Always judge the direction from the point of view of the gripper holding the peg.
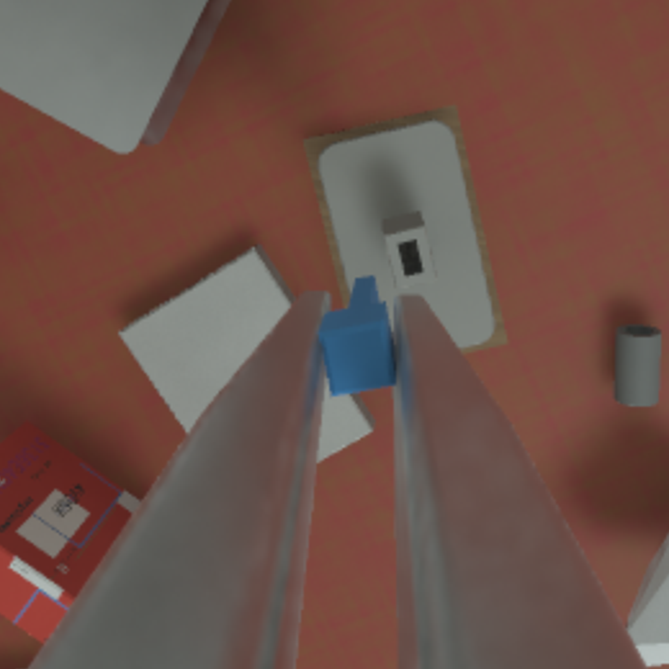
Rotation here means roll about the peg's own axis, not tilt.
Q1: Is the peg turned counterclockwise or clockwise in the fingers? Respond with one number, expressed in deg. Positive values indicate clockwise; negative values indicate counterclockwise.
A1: -14

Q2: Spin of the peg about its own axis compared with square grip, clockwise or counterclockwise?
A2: counterclockwise
